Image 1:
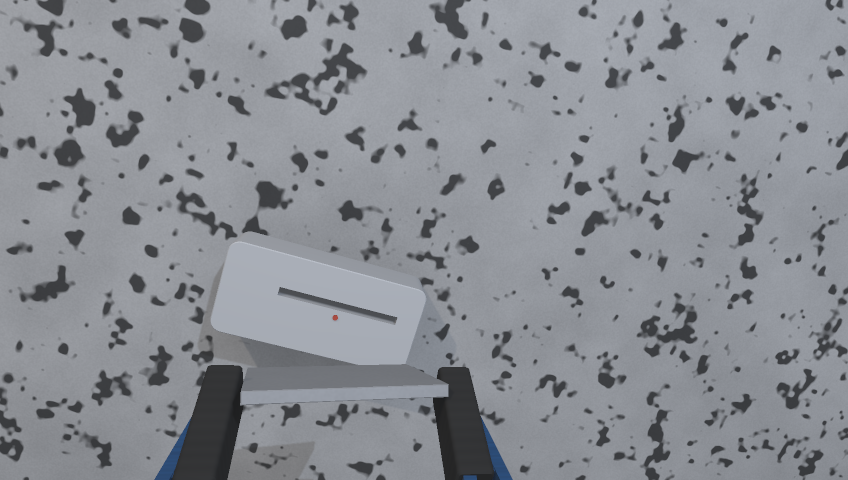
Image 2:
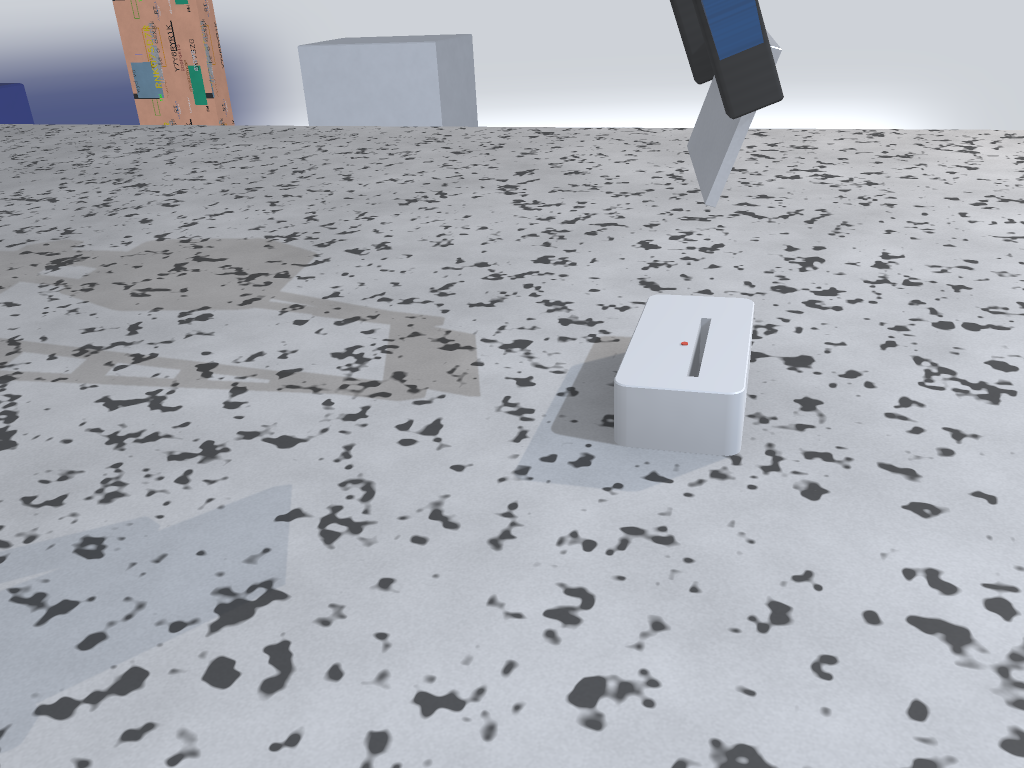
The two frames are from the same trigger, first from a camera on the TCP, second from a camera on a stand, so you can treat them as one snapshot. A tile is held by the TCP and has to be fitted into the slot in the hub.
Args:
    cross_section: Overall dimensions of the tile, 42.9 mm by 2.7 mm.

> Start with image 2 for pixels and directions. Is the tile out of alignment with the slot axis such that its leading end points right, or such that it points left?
left
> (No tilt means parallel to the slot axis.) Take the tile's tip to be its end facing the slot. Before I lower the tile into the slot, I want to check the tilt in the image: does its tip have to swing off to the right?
Yes
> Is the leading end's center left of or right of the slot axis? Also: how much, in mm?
left, 2.0 mm
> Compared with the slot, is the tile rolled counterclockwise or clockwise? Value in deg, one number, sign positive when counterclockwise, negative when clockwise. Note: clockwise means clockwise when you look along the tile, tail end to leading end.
13
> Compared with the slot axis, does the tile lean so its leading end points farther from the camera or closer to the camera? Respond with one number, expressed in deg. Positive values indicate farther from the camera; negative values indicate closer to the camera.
6
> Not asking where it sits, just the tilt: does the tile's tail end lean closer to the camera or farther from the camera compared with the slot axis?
closer
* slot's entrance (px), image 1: [338, 306]
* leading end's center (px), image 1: [329, 370]
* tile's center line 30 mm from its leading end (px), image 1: [344, 388]
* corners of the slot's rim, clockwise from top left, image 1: [279, 286], [397, 317], [395, 325], [277, 294]
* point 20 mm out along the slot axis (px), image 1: [336, 326]
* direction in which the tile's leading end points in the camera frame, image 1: [-0.27, 0.10, 0.96]
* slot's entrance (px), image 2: [699, 345]
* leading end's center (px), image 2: [699, 174]
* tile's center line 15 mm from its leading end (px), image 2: [721, 120]
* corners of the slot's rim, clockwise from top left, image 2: [701, 317], [711, 318], [698, 377], [686, 376]
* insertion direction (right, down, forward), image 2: [0.05, 0.90, 0.43]
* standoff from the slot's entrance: 48.5 mm
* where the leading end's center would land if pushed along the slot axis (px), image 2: [692, 344]
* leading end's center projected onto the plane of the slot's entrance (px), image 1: [337, 311]
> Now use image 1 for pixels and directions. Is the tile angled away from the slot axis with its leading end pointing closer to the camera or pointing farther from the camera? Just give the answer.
farther
